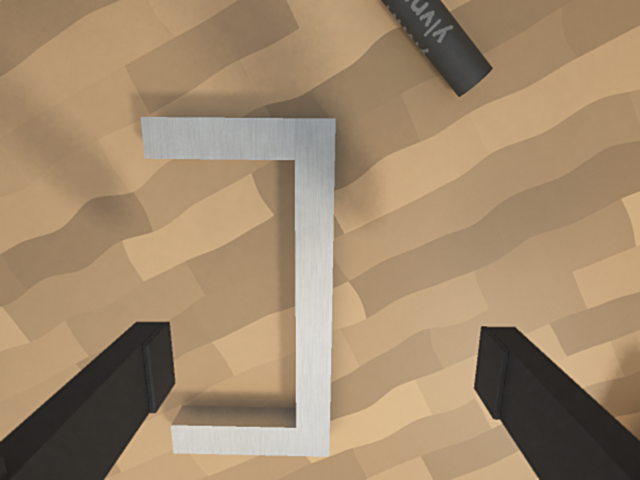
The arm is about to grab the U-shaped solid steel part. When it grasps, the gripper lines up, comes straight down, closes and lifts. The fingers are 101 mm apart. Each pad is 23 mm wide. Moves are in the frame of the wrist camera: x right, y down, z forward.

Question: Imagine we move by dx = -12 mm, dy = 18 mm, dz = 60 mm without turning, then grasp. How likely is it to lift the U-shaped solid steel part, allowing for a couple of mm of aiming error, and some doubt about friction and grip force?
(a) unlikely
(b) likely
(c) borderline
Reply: b
